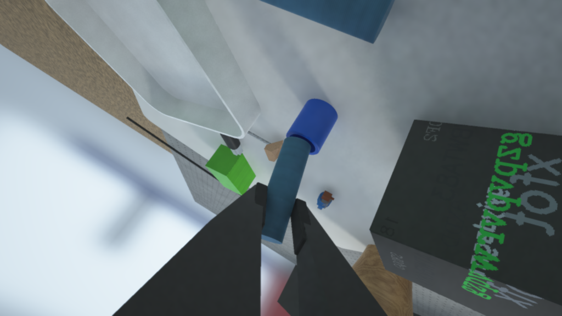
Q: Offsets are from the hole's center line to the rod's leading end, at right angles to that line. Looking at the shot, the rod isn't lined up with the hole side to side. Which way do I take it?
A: Right
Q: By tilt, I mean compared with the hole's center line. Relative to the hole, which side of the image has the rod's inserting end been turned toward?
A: Left
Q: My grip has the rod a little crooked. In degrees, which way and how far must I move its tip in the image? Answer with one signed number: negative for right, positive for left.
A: -11.3°
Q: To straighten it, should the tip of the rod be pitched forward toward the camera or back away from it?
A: The tip should be pitched forward toward the camera.
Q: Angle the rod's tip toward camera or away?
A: toward
